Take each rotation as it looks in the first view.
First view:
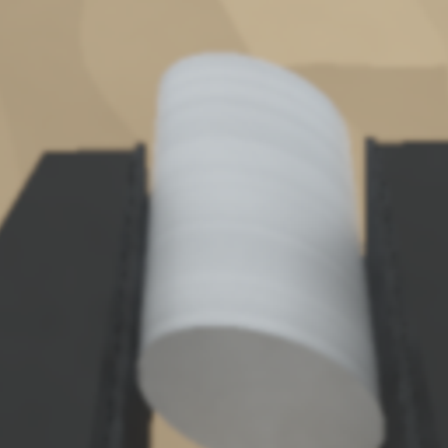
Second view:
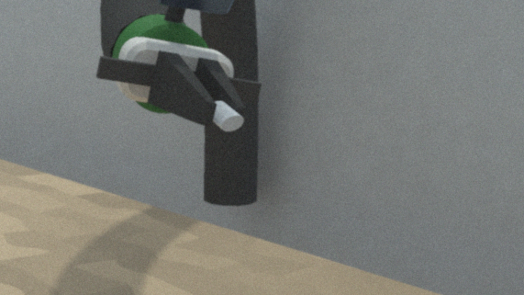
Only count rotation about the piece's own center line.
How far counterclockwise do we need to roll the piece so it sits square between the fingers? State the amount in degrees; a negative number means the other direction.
+30.2
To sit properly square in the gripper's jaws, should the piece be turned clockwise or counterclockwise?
counterclockwise
